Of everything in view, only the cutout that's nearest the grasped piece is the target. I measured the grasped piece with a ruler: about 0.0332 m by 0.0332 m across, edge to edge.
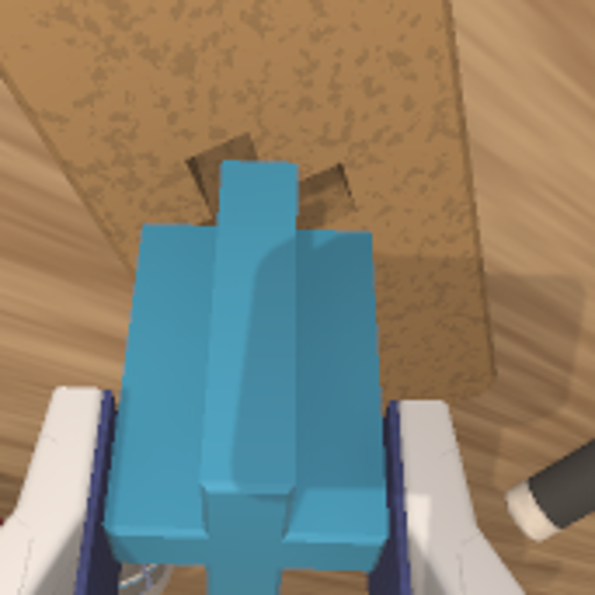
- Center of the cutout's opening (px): (252, 228)
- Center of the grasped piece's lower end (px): (256, 248)
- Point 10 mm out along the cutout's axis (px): (265, 269)
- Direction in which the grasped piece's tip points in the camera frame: [0.03, -0.88, 0.48]
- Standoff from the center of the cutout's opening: 10.7 mm
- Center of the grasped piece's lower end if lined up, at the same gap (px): (266, 272)
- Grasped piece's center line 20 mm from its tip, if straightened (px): (286, 344)
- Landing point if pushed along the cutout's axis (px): (242, 204)
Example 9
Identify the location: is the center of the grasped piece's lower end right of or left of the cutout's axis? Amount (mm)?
0.4 mm left
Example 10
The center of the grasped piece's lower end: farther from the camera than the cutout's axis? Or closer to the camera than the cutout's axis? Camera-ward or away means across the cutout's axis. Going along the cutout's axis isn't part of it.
Closer
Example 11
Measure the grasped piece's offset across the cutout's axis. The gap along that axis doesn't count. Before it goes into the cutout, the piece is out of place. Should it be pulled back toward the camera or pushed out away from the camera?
Pushed out
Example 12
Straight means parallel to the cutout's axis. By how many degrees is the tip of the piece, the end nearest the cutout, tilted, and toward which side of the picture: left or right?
14° to the right
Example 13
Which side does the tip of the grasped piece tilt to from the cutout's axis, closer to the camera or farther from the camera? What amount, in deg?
2 degrees closer
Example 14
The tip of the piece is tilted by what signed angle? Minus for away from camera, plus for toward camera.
+2°
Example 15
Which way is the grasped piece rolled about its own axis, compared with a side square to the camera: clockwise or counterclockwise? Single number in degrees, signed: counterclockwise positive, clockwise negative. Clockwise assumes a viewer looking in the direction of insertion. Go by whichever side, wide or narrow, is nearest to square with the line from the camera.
0
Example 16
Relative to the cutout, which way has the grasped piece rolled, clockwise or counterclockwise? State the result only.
Clockwise
